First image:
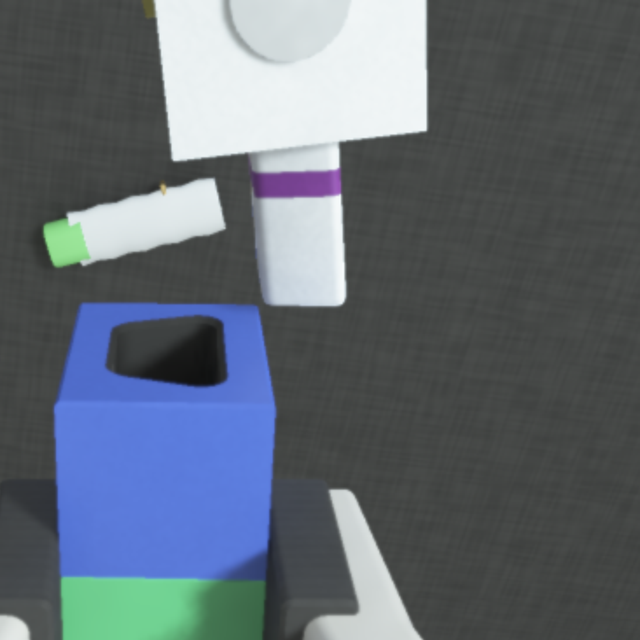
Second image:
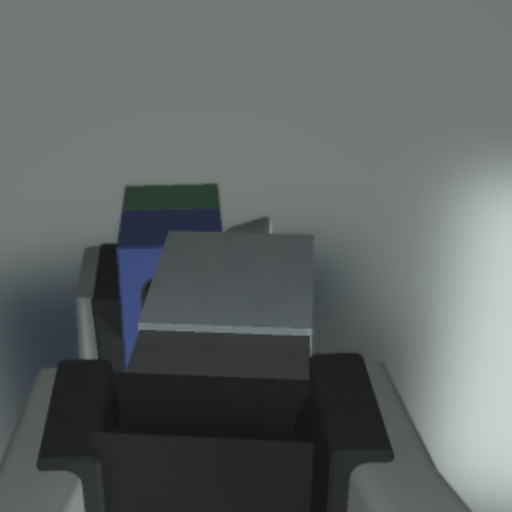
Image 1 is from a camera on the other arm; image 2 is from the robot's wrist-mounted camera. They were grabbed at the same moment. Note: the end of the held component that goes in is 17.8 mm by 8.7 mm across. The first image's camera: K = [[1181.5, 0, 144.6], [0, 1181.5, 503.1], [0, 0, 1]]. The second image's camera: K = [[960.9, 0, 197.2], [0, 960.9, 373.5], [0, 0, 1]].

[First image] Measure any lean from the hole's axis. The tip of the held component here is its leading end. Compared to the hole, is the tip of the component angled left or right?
Right.

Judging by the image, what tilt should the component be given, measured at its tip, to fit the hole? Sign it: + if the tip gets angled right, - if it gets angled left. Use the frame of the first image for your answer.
-7°

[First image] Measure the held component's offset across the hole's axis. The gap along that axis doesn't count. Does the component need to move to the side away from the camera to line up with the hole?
No
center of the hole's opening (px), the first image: (166, 348)
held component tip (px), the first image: (298, 284)
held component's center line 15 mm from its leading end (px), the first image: (290, 148)
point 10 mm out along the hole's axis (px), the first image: (167, 253)
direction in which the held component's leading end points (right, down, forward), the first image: [0.12, 0.87, 0.47]
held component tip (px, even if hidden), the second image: (247, 258)
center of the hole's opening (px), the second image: (172, 315)
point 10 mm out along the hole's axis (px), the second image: (172, 339)
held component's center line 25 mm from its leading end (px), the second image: (237, 321)
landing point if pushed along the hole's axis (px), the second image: (246, 252)
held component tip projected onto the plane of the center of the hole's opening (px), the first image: (297, 308)

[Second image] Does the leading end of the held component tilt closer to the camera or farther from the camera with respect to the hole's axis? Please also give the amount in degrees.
0°

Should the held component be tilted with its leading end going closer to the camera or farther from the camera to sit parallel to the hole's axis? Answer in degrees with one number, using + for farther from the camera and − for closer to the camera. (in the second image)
0

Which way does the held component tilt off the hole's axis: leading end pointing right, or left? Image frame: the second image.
right

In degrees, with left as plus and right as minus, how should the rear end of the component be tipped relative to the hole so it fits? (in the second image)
-7°
